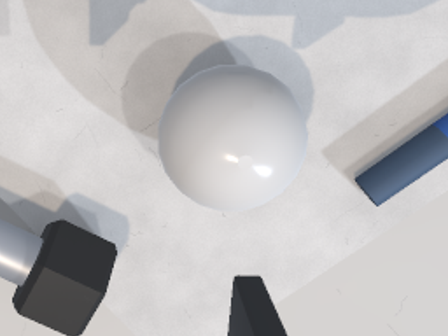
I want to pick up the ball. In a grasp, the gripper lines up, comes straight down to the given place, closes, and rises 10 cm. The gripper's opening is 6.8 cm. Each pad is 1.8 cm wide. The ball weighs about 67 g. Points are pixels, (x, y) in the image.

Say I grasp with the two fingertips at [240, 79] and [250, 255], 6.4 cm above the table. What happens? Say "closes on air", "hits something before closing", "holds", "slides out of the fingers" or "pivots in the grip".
closes on air
